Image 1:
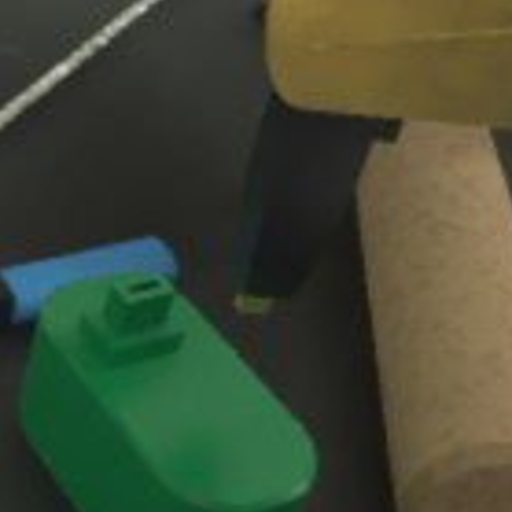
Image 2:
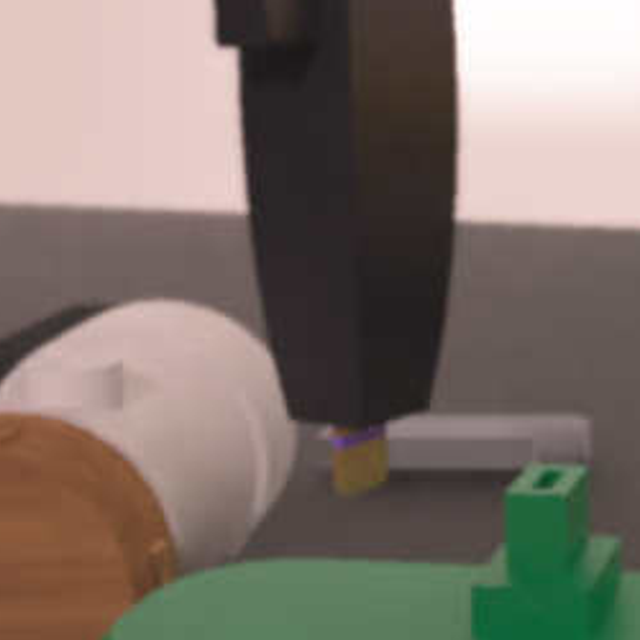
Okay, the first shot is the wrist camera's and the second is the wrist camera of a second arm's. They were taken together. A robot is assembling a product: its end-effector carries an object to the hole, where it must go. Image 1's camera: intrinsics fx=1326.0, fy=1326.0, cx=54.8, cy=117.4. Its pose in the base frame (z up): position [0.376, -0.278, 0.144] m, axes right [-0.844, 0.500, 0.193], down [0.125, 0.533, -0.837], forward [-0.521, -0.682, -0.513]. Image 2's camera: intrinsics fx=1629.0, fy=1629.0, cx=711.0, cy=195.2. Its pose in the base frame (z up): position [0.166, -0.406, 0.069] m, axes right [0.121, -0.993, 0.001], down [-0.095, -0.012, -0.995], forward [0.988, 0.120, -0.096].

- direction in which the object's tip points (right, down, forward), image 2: [0.01, 1.00, 0.10]
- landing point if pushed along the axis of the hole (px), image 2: (362, 513)
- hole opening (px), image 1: (143, 286)
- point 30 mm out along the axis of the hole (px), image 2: (544, 55)
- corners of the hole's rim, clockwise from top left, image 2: (546, 469), (564, 470), (550, 488), (530, 487)
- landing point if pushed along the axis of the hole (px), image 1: (247, 321)
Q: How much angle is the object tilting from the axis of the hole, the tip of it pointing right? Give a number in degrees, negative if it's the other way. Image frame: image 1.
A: -0.3
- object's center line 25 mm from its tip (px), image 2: (351, 109)
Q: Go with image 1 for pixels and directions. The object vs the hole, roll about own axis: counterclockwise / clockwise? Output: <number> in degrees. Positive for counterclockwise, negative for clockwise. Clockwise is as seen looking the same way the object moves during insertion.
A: -23.6
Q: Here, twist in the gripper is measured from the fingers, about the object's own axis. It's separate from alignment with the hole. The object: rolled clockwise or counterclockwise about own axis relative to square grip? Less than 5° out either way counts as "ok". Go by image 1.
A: clockwise
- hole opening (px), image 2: (548, 478)
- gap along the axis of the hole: 1.6 mm
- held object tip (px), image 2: (361, 489)
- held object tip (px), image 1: (250, 311)
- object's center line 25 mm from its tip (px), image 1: (307, 154)
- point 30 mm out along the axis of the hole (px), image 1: (200, 95)
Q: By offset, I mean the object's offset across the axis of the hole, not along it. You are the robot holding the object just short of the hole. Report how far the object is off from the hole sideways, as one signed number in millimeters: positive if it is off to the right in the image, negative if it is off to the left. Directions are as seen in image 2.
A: -12.6 mm
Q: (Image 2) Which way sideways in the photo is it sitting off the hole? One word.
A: left
